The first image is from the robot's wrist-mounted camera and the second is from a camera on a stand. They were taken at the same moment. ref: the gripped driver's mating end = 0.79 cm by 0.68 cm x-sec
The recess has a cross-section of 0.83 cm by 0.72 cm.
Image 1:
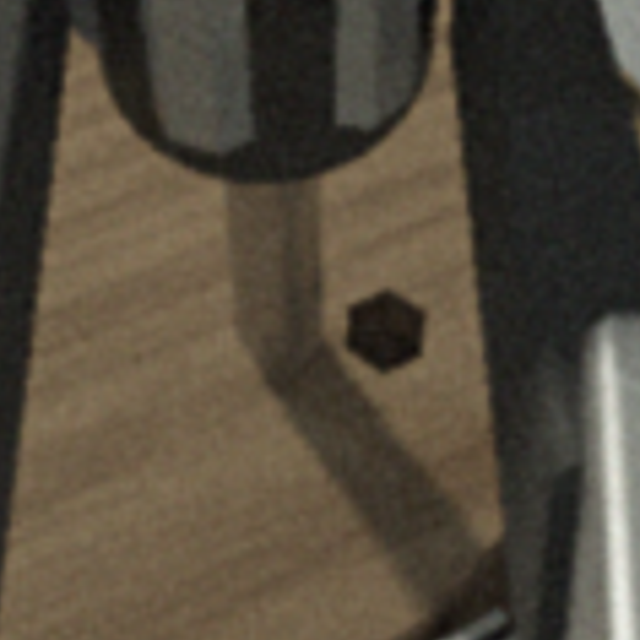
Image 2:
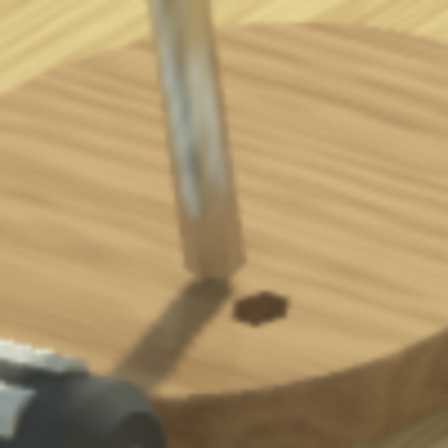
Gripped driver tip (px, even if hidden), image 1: x=279, y=336
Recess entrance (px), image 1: x=386, y=330
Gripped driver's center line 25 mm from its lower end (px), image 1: x=274, y=222
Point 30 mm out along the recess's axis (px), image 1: x=401, y=202
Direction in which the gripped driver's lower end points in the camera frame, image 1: [0.01, 0.52, 0.85]
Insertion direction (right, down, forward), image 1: [-0.01, 0.50, 0.87]
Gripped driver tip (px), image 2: x=216, y=269
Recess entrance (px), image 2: x=260, y=308
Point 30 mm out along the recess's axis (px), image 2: x=228, y=107
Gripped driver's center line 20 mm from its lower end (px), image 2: x=197, y=134
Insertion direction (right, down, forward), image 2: [0.05, 0.82, 0.57]
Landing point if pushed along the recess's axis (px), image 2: x=217, y=278
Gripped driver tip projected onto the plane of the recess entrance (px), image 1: x=279, y=341
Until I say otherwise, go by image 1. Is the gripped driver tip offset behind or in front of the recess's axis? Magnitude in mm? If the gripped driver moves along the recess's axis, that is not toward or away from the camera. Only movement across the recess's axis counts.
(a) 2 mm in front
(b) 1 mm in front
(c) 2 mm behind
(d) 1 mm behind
a
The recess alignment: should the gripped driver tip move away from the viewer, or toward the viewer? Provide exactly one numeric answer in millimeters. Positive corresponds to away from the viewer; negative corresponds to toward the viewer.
2
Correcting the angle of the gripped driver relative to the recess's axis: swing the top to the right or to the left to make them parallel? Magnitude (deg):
Right, 1°
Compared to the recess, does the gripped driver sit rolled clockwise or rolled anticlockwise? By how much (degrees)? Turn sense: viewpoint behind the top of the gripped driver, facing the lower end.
Clockwise, 21°
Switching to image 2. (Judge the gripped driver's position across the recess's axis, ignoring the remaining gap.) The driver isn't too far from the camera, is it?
Yes, it is.
